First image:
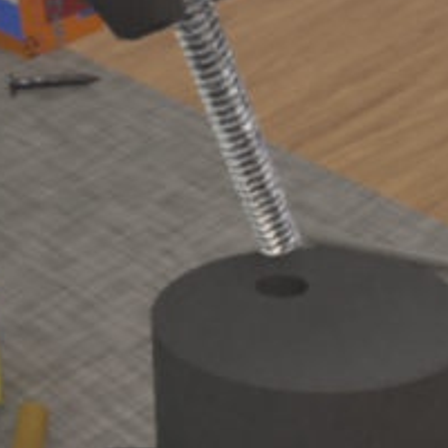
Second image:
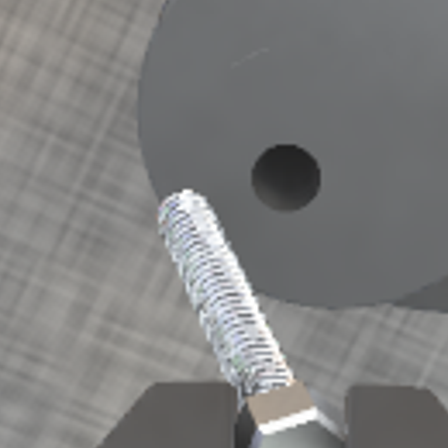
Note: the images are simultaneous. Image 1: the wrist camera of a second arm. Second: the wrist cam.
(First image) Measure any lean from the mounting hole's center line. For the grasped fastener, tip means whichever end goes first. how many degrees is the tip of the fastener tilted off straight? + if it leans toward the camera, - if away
-11.4°

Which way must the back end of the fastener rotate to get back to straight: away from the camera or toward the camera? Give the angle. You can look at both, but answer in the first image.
Away from the camera, 11.4°

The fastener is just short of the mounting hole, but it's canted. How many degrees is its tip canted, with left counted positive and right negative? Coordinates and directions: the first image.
-18.6°

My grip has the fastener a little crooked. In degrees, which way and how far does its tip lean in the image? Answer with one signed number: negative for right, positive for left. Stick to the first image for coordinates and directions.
-18.6°

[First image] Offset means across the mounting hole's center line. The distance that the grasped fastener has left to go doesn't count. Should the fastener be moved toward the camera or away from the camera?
toward the camera

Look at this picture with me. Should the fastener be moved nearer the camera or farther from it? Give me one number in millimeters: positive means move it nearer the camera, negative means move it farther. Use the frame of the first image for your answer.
+9.6 mm

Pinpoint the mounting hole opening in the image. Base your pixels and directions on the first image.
x=281, y=285

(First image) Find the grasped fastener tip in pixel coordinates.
x=280, y=245

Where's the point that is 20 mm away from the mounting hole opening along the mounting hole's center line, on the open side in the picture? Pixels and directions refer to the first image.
x=284, y=109

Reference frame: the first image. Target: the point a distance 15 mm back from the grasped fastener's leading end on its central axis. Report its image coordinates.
x=239, y=136

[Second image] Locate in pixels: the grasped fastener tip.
x=183, y=213

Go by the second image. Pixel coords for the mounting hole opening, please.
x=286, y=178

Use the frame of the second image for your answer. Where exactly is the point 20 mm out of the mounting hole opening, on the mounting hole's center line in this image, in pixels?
x=283, y=240

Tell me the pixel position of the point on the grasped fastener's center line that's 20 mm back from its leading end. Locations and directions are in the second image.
x=239, y=334

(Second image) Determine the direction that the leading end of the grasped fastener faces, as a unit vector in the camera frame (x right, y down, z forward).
[-0.31, -0.57, 0.76]

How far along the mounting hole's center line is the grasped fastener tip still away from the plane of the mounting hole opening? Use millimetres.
1.0 mm

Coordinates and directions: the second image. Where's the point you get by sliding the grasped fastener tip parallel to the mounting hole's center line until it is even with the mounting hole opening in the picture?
x=184, y=210

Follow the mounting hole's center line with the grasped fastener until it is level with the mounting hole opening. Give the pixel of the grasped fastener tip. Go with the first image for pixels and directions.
x=280, y=252
